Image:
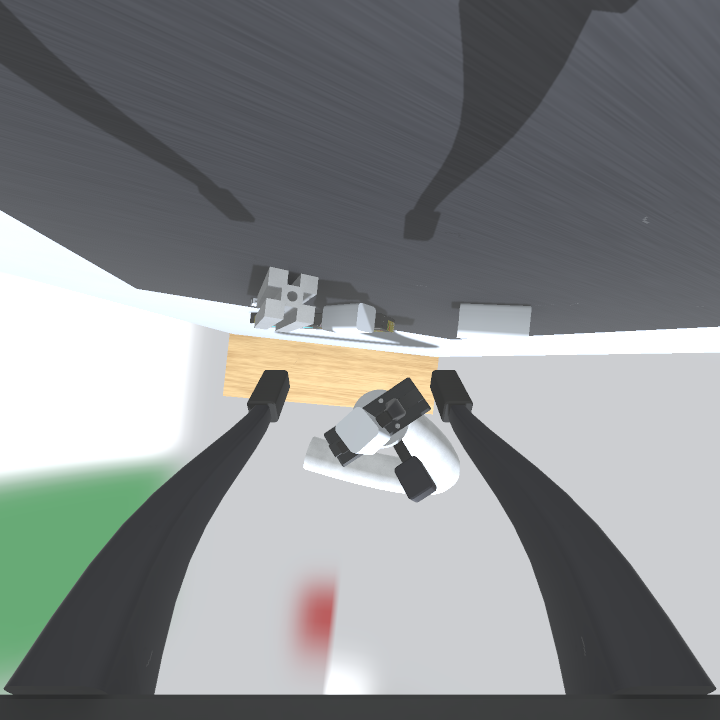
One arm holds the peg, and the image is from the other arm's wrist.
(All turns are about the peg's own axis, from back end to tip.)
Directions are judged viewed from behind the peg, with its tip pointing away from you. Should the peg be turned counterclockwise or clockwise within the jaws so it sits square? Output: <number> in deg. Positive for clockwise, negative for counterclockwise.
-9
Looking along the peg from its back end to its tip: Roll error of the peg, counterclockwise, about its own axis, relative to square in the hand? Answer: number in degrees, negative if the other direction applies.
-9
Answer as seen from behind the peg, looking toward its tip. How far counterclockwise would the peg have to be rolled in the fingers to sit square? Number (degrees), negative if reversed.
9
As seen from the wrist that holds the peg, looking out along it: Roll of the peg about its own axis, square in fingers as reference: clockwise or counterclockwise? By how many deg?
9 degrees clockwise
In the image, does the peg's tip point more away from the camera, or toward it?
Toward
